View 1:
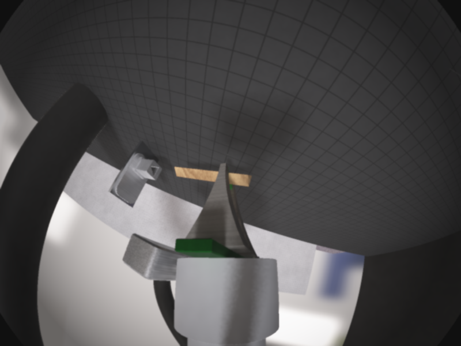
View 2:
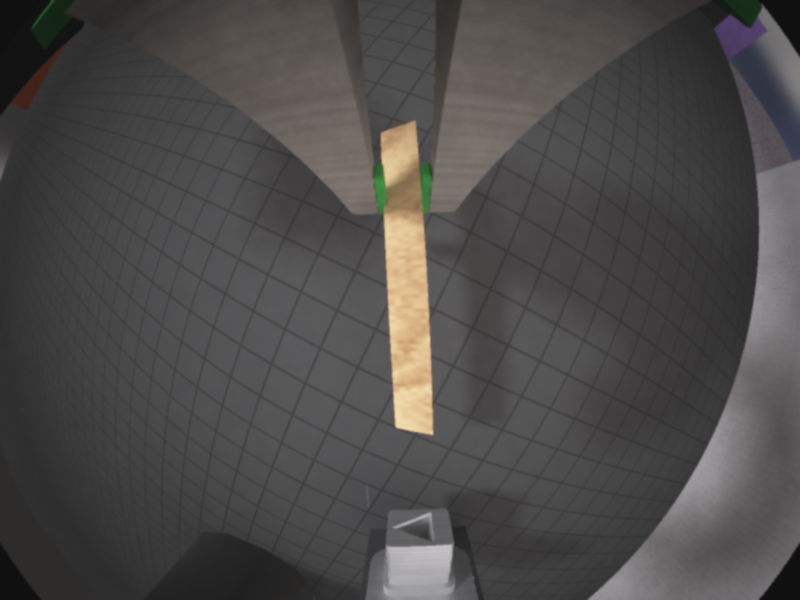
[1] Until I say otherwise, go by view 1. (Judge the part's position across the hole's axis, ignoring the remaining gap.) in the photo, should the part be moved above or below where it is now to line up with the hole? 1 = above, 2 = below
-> 2

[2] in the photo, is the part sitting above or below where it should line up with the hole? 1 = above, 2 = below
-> 1

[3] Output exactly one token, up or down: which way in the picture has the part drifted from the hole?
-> up

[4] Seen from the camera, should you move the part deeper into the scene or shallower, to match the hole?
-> Shallower
